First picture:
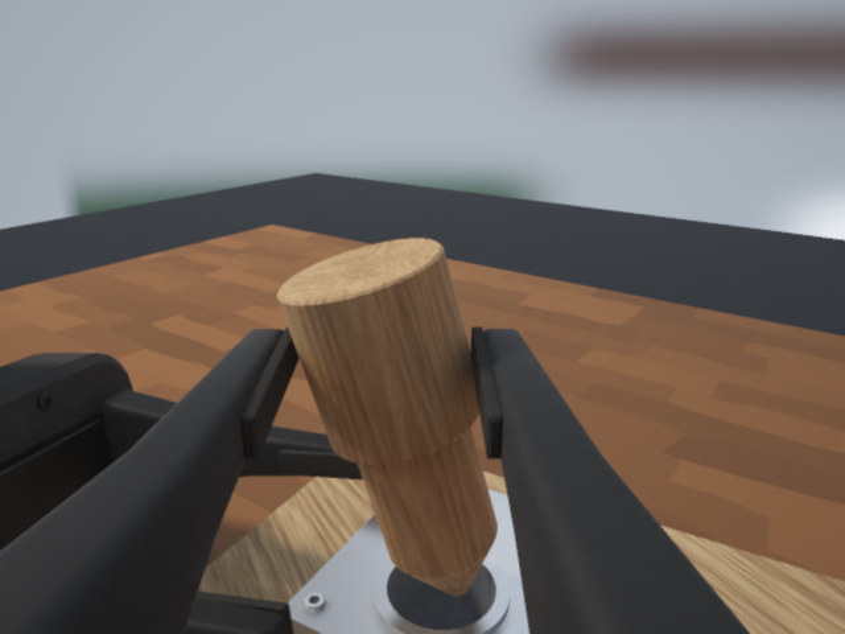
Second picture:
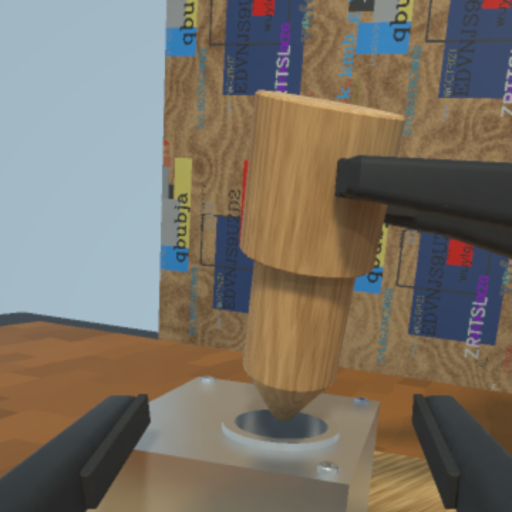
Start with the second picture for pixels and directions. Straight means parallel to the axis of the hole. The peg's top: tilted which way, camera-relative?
Toward the camera.
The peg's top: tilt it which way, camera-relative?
Away from the camera.
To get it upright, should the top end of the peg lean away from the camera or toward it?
away
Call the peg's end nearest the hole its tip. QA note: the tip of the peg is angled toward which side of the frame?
Left
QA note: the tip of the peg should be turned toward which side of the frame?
Right
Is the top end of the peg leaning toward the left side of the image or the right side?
Right side
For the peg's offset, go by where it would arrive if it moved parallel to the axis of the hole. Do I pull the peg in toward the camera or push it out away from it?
Pull it in toward the camera, 4 mm.
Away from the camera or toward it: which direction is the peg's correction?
Toward the camera.
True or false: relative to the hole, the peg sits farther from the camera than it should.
True
